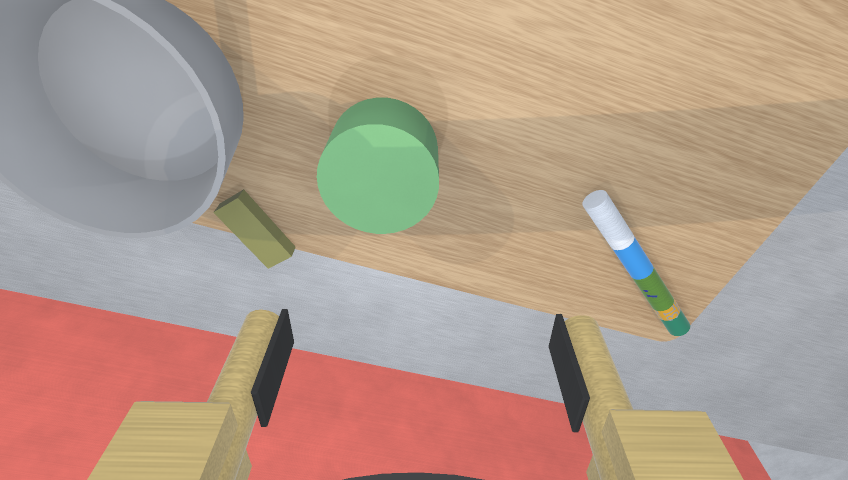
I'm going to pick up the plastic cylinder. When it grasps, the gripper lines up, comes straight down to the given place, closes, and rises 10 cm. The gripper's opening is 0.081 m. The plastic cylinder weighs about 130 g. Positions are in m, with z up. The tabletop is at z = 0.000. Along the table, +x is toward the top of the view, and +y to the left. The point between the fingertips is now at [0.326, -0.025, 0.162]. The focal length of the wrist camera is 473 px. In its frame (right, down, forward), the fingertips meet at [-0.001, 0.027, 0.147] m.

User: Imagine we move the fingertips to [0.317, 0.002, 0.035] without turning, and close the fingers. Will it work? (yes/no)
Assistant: yes

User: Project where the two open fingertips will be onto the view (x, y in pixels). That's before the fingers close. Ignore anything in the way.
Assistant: [301, 171] and [450, 173]

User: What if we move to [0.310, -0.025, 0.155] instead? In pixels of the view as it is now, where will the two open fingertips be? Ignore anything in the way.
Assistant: [304, 344] and [539, 348]

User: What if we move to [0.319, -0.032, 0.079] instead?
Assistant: [353, 208] and [527, 211]

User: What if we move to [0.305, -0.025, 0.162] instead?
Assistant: [301, 371] and [542, 375]

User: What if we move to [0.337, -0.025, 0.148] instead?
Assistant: [297, 269] and [546, 273]

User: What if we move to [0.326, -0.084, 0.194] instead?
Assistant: [494, 416] and [812, 422]

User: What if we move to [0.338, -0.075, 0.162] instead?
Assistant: [453, 298] and [726, 303]

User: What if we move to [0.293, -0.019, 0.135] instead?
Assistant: [305, 336] and [509, 340]

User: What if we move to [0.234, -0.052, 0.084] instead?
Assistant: [400, 345] and [546, 347]
